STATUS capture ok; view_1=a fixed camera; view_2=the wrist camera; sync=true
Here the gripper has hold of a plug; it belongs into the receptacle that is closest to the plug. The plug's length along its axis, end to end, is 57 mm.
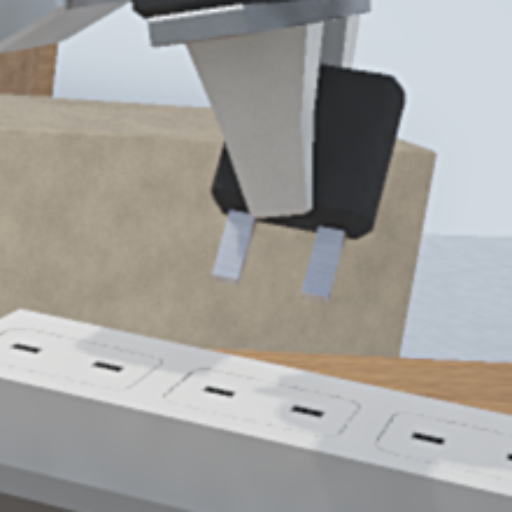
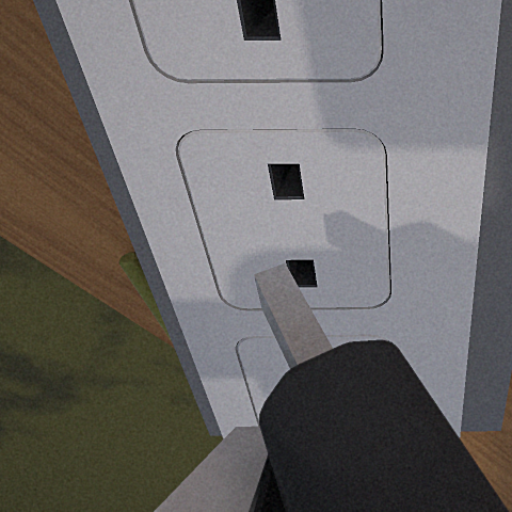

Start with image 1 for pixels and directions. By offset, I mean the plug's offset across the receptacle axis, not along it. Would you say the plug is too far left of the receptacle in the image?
Yes
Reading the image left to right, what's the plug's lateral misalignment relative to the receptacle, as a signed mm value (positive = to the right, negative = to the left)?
-2.6 mm
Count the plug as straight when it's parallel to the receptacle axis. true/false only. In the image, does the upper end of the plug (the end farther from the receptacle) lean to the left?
false
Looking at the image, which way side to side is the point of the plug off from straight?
Left
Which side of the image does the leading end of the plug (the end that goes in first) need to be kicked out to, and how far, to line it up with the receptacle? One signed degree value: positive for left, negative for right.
-5.6°
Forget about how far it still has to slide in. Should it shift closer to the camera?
Yes
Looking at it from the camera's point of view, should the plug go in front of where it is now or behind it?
front
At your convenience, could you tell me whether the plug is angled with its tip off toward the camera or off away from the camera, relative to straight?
Toward
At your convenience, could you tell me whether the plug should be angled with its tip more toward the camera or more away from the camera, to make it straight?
Away
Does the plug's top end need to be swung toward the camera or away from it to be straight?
The top end needs to be swung toward the camera.
